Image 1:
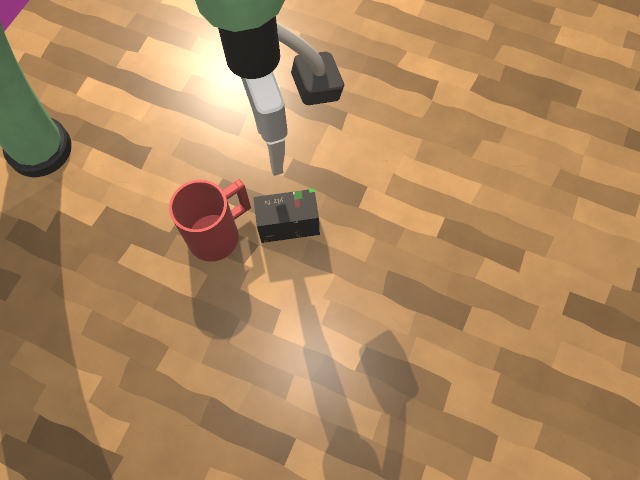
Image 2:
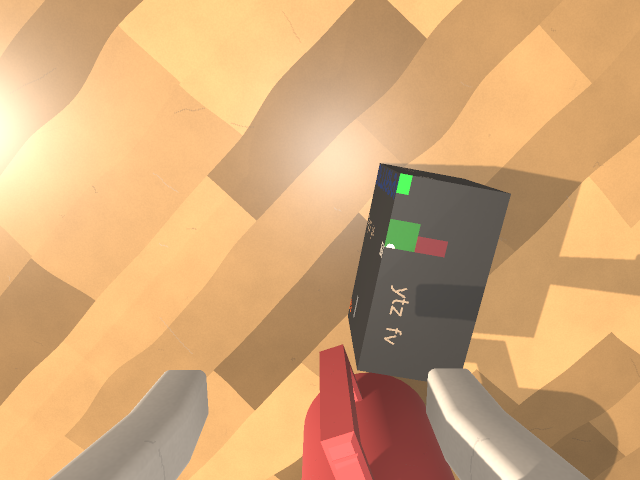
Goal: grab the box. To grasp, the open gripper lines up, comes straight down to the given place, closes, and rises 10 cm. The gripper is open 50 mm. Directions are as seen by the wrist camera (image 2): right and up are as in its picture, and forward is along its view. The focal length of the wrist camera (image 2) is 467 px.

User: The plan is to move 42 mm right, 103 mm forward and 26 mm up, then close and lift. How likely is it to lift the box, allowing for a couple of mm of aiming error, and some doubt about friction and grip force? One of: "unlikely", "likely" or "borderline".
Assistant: likely

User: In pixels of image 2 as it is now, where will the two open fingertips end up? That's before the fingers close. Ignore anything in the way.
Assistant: (357, 261) and (468, 261)

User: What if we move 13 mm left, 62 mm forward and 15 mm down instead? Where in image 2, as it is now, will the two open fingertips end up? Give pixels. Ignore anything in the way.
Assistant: (212, 380) and (351, 379)

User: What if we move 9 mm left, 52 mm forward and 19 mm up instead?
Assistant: (216, 289) and (364, 288)

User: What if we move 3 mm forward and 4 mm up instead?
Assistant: (210, 375) and (423, 373)

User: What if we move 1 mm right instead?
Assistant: (211, 394) and (430, 393)

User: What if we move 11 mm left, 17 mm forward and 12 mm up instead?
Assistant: (182, 326) and (371, 325)

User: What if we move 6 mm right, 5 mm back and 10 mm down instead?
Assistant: (229, 448) and (458, 446)
